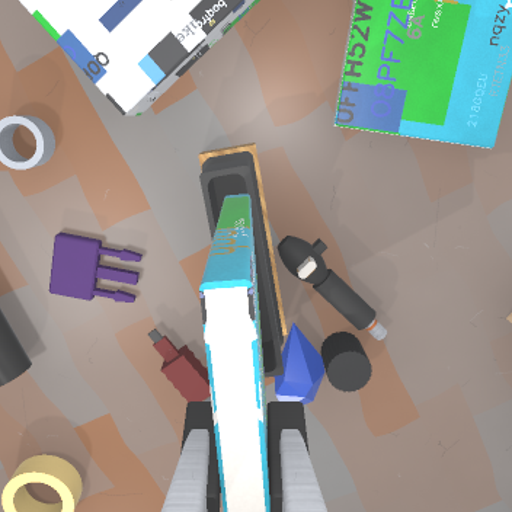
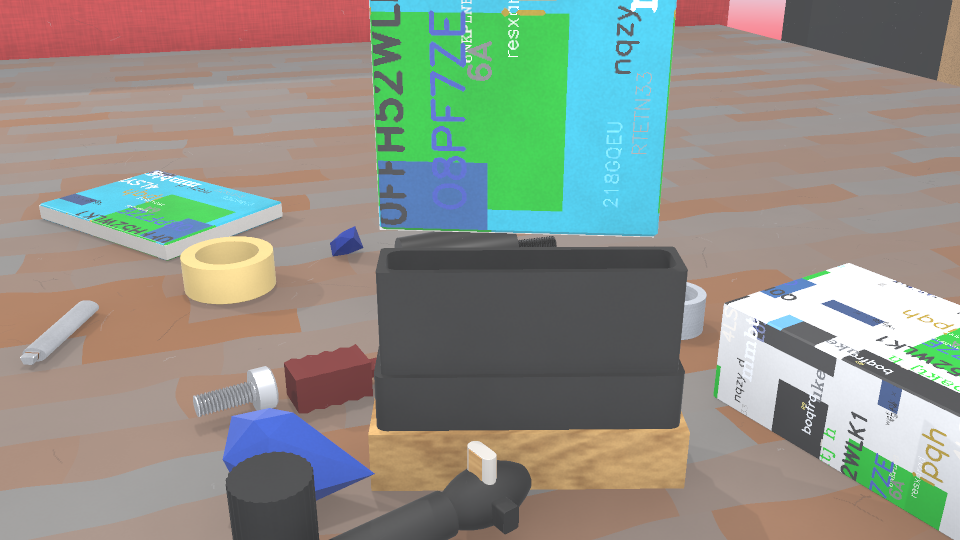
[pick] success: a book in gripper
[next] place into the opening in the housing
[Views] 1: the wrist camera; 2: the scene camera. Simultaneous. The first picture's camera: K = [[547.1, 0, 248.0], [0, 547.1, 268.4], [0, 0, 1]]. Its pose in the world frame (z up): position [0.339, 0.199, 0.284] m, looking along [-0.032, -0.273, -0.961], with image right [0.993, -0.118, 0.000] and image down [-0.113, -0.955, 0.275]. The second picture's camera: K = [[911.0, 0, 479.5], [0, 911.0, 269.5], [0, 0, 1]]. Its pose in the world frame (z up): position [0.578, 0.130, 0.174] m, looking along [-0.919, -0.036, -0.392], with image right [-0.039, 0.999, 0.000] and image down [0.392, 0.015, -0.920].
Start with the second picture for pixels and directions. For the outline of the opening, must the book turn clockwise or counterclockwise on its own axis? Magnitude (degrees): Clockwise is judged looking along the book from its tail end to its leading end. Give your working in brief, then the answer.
Across its leading end, its midline runs from [383, 225] to [654, 232]
Matched to the opening, that would run from [381, 229] to [652, 228]
So it's rolled about 5° clockwise
Answer: 5° counterclockwise
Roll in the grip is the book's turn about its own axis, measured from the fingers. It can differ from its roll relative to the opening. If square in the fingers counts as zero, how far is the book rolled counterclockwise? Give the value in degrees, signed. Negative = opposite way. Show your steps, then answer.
Across its leading end, its midline runs from [383, 225] to [654, 232]
Square in the fingers, that would run from [385, 221] to [655, 236]
So it's rolled about 5° counterclockwise
Answer: 5
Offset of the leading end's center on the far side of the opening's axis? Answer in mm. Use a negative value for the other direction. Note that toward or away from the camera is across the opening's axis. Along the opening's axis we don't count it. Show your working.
The second picture: leading end at [517, 228], opening at [530, 259]
The first picture: leading end at [245, 296], opening at [243, 279]
Let g be the gap along the axis, d the offset away from the second picture's camera, and s the offset to the right in the second picture
s ≈ -3.8 mm
In the second picture it looks 8.8 mm out along the axis: 0.92 g + 0.38 d = 8.8
In the first picture it looks 0.9 mm across the axis (right is positive): -0.99 d - 0.13 s = 0.9
Solving: g = 9.7 mm, d = -0.4 mm
Answer: -0.4
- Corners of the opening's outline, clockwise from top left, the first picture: [205, 178], [243, 171], [278, 370], [244, 376]
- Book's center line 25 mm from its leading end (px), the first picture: [245, 319]
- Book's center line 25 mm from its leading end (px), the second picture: [519, 144]
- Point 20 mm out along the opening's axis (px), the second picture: [531, 194]
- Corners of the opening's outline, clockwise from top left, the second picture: [387, 250], [668, 249], [679, 268], [383, 270]
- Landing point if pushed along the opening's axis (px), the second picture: [517, 259]
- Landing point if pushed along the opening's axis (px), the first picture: [245, 288]
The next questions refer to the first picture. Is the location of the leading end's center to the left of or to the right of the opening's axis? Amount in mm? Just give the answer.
0.9 mm right
